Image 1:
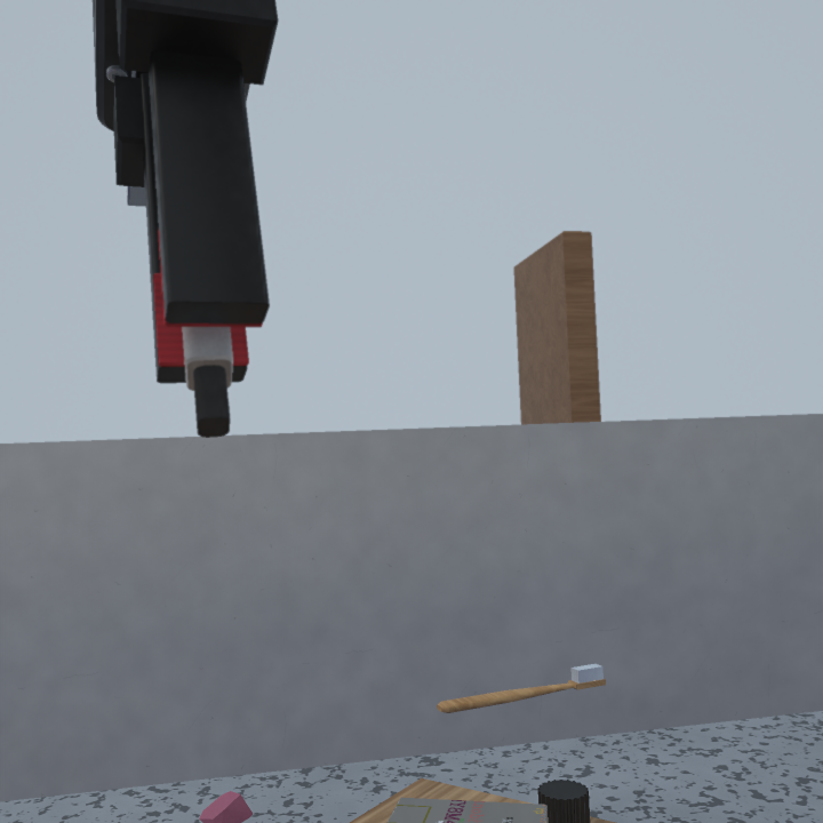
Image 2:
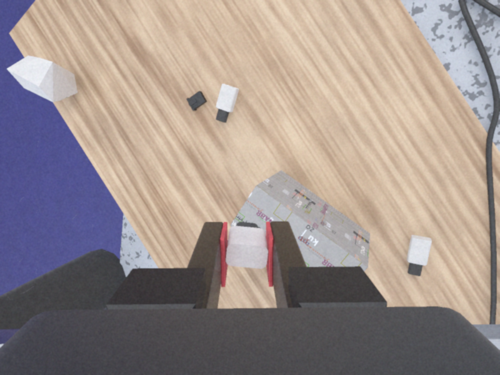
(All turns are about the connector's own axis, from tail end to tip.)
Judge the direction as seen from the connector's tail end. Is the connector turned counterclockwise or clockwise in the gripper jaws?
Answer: Clockwise
